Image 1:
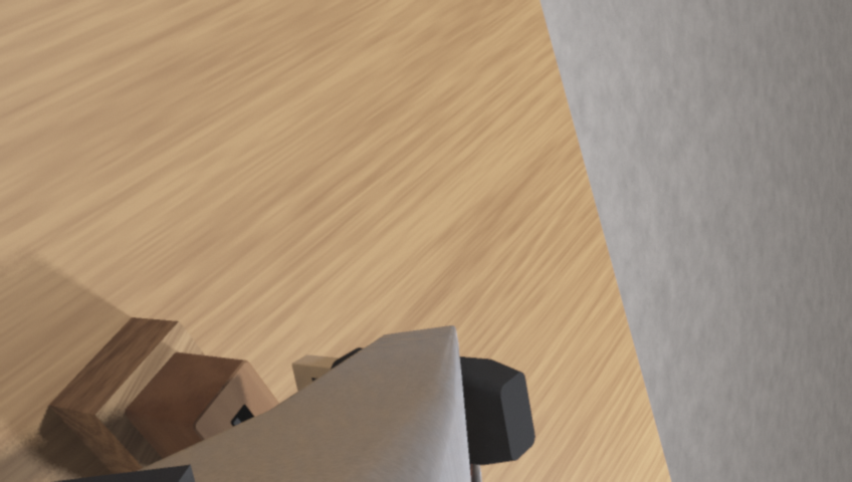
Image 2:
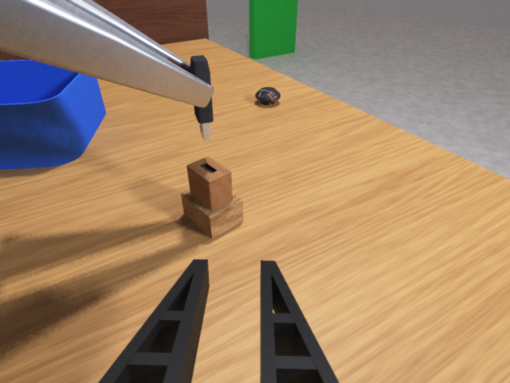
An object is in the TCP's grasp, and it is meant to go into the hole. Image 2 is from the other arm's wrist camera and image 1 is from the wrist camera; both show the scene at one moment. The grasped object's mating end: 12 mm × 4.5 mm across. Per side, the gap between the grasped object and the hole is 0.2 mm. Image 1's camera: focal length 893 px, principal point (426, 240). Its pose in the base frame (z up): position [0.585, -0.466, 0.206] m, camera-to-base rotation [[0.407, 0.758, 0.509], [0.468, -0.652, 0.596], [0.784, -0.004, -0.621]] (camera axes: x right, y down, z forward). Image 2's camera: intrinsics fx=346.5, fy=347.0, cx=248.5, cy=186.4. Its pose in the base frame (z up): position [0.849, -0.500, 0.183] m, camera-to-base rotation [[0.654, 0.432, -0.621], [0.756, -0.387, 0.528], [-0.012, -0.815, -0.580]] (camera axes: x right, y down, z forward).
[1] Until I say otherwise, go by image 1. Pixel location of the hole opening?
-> (253, 433)

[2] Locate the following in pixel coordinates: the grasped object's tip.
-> (305, 388)

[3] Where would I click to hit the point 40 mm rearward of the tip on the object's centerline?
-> (481, 411)

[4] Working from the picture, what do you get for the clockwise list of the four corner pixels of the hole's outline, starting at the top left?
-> (244, 403), (275, 443), (261, 462), (229, 422)

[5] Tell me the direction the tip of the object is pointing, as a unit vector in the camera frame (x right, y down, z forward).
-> [-0.79, 0.01, 0.61]

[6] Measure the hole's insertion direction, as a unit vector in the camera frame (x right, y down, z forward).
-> [-0.78, 0.00, 0.62]

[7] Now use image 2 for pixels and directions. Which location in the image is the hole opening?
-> (208, 168)

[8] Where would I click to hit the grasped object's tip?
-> (205, 135)

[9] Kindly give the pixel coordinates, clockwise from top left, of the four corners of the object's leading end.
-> (200, 132), (207, 131), (210, 139), (203, 140)

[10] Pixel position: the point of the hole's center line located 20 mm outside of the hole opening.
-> (205, 139)

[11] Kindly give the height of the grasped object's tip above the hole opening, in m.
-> 0.0168 m

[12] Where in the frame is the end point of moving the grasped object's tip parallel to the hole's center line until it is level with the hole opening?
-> (207, 159)

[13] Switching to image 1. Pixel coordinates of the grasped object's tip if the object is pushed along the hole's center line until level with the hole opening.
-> (246, 379)

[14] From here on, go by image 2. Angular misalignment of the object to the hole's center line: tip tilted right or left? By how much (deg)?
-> left, 1 deg

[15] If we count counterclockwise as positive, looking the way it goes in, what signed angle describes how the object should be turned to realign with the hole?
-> 24°

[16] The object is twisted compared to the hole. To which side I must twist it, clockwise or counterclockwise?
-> Counterclockwise

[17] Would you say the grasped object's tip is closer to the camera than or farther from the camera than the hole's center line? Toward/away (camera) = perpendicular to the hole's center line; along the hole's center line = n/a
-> farther

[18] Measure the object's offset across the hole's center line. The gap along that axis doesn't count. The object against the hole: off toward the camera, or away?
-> away

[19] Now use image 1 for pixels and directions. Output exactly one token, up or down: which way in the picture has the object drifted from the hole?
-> up

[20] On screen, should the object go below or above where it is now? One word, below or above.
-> below
